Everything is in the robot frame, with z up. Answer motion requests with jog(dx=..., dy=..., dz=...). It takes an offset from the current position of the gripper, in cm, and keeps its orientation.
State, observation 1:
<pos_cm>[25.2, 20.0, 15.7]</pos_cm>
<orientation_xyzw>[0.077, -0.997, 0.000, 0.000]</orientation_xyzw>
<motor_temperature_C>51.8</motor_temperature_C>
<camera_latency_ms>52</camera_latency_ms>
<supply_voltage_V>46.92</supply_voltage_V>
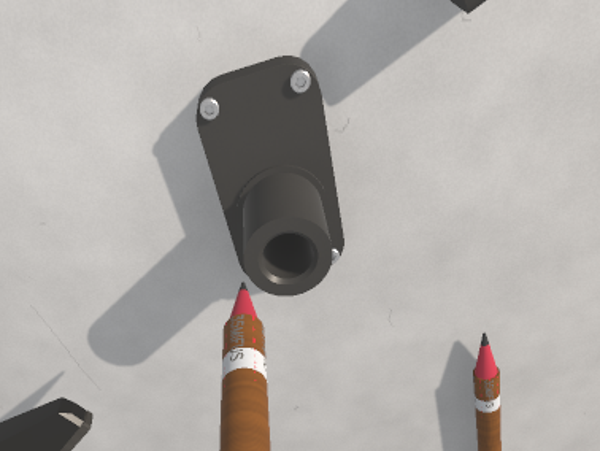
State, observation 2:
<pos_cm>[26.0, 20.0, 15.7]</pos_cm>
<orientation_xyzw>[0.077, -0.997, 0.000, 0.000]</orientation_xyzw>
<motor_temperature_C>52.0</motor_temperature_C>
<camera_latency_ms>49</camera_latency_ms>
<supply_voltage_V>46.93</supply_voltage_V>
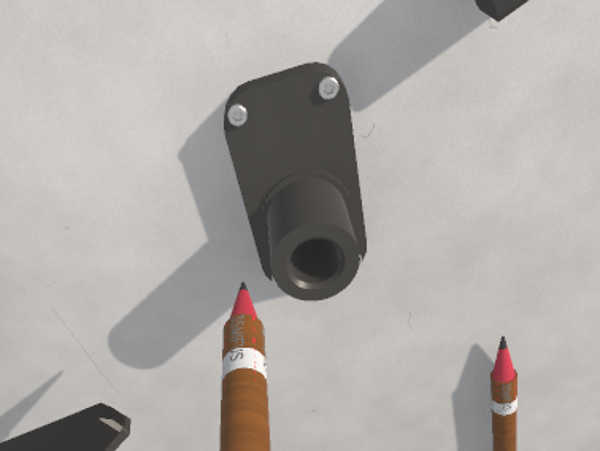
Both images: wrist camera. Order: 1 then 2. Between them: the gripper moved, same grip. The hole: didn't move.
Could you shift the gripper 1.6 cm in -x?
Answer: jog(dx=-1.6, dy=0.0, dz=0.0)
